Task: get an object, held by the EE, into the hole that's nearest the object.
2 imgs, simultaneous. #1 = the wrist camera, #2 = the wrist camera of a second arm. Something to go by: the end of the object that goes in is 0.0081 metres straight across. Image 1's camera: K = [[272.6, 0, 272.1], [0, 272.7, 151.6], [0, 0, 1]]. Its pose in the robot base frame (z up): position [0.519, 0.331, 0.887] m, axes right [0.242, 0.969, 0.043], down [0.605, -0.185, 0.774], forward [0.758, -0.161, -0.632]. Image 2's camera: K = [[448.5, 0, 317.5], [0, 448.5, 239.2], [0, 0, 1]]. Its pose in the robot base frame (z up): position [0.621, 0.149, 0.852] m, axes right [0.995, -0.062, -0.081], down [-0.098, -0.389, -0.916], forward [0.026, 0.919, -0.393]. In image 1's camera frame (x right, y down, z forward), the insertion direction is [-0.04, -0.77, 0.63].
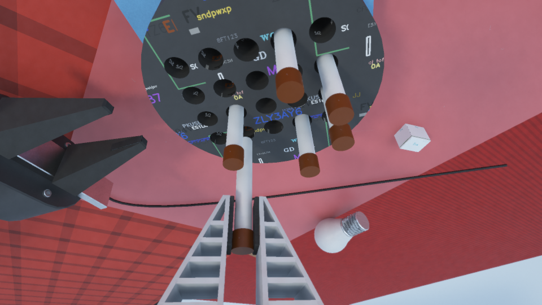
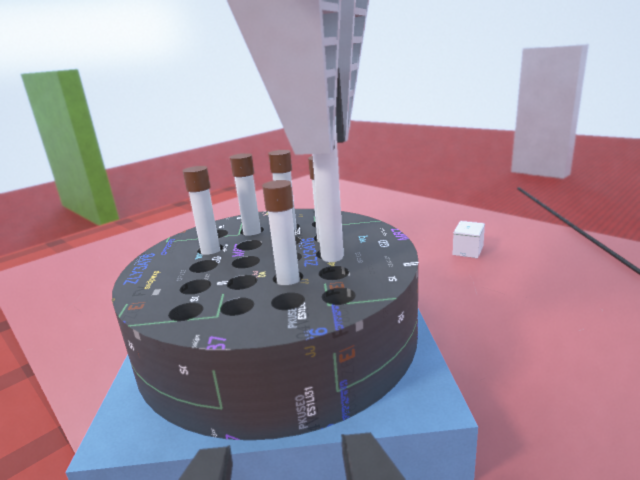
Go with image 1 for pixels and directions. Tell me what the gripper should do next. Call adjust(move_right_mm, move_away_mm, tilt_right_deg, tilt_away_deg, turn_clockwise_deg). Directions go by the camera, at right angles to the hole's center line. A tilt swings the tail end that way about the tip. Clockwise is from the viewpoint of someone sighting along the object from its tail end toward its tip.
adjust(0.3, 0.0, 0, 0, 0)
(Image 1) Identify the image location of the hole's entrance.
(246, 132)
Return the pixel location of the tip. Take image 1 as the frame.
(245, 140)
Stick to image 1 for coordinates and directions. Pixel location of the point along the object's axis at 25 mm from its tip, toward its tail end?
(244, 177)
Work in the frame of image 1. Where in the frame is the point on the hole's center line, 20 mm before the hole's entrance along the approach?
(245, 160)
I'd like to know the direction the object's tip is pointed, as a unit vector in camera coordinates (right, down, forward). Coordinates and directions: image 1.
[-0.04, -0.78, 0.63]
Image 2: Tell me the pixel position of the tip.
(332, 257)
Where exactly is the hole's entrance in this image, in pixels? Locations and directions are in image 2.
(333, 272)
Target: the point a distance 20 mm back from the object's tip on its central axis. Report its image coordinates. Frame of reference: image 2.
(328, 204)
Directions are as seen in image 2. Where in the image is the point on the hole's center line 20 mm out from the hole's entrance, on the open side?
(329, 221)
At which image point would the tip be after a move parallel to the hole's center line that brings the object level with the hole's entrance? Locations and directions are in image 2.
(333, 273)
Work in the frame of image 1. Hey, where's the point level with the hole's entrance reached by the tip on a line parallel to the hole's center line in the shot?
(245, 132)
